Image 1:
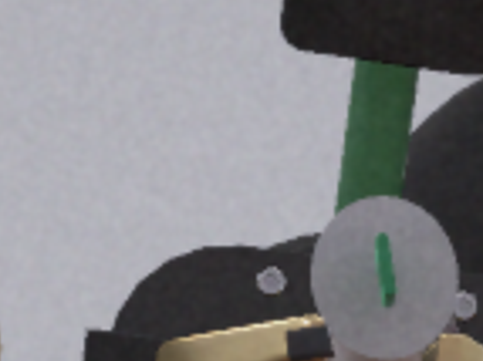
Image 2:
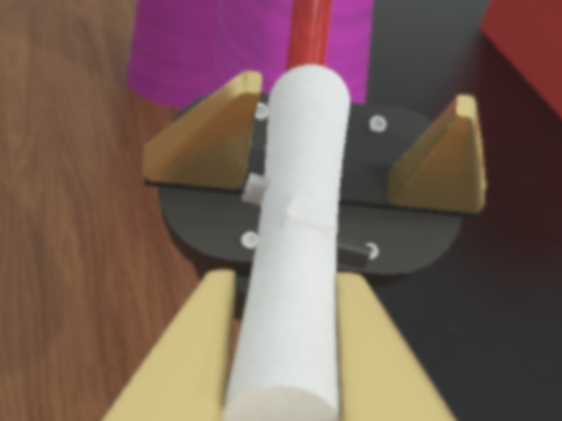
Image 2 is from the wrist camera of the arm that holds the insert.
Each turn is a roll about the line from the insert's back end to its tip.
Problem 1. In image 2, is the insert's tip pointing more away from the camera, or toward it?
away

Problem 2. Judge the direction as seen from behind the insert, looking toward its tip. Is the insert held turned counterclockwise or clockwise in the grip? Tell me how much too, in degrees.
15° clockwise

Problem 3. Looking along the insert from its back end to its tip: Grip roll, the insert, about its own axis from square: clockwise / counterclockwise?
clockwise
